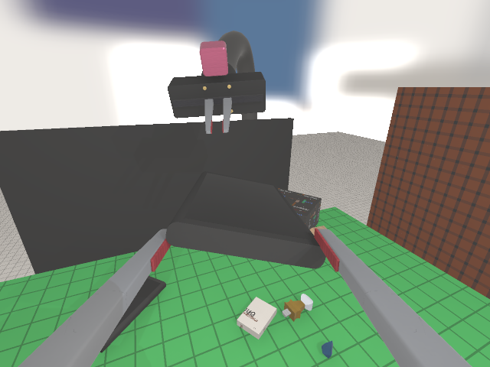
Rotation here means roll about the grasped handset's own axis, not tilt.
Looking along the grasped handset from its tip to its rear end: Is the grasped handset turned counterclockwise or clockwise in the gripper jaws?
counterclockwise

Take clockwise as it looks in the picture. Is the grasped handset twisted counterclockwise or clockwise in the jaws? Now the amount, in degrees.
12° clockwise

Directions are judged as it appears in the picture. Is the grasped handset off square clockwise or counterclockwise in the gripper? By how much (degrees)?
12° clockwise

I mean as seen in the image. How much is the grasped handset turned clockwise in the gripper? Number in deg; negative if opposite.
12
